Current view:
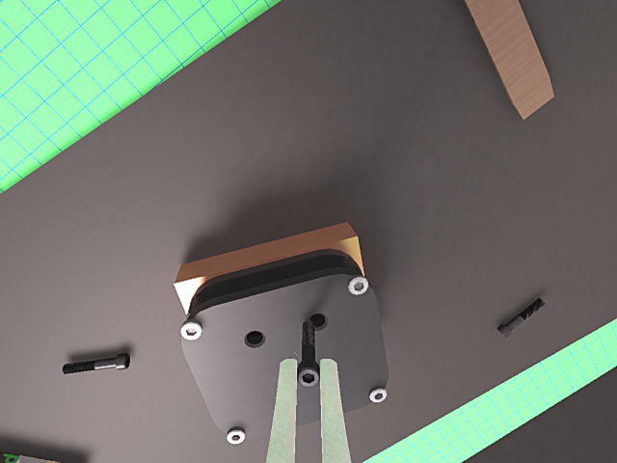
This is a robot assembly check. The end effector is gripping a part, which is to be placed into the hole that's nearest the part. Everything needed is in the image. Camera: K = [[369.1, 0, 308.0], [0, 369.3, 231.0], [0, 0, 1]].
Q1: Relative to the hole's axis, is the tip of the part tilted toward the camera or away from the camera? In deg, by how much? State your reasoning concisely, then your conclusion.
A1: Tip at (308, 325)
20 mm back along its center line: (308, 368)
If it were straight, that would be at (319, 370)
The difference has a component of 4.4 px toward the camera
At about 2.85 px/mm, that's 4.4 / 2.85 = 1.5 mm
Its rear end leans asin(1.5 / 20) = 4° that way, so its tip points away from the camera
Answer: 4° away
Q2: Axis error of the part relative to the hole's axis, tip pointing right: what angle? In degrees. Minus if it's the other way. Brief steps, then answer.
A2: Tip at (308, 325)
20 mm back along its center line: (308, 368)
If it were straight, that would be at (319, 370)
The difference has a component of 10.4 px left
At about 3.71 px/mm, that's 10.4 / 3.71 = 2.8 mm
Its rear end leans asin(2.8 / 20) = 8° that way, so its tip points right
Answer: 8
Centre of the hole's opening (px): (318, 322)
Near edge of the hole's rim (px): (316, 315)
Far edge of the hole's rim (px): (319, 328)
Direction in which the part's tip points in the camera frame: [0.00, -0.34, 0.94]
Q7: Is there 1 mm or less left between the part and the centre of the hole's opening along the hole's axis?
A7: Yes
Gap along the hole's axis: 0.9 mm
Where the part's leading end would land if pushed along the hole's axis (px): (308, 323)
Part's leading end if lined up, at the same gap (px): (318, 323)
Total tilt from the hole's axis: 9°
